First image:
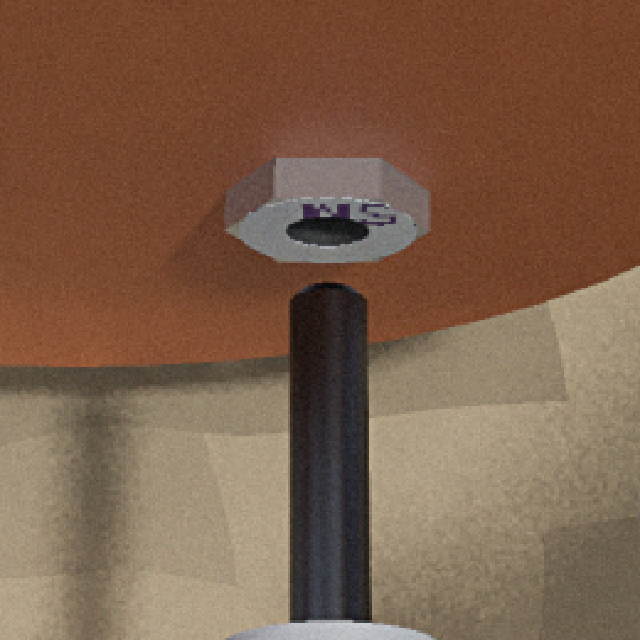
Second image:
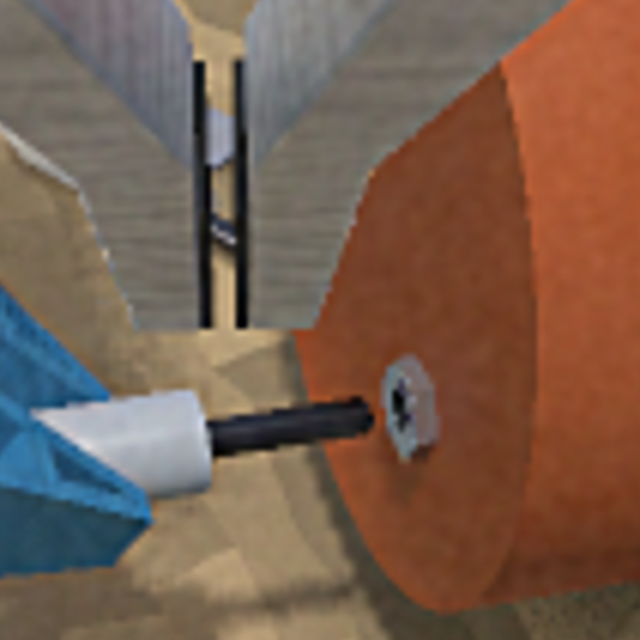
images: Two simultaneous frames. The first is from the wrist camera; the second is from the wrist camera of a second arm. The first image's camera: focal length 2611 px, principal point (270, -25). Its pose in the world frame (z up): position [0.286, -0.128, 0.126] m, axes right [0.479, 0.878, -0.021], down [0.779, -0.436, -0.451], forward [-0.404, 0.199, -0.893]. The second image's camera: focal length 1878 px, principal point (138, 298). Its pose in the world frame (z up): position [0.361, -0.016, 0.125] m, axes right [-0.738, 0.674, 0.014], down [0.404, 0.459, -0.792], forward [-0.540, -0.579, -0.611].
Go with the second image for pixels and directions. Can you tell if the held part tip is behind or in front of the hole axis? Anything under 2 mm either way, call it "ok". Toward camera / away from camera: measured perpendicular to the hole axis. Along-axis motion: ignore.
ok
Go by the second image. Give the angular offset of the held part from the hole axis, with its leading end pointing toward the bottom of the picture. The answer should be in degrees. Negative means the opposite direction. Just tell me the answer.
0
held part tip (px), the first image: (328, 291)
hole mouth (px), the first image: (327, 230)
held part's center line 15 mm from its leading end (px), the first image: (329, 584)
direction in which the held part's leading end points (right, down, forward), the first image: [0.01, -0.89, 0.45]
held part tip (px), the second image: (368, 415)
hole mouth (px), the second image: (399, 410)
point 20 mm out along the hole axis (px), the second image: (209, 438)
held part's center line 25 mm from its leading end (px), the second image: (128, 451)
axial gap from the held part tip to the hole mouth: 3.3 mm
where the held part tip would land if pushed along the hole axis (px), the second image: (400, 410)
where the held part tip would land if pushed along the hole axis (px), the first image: (328, 230)
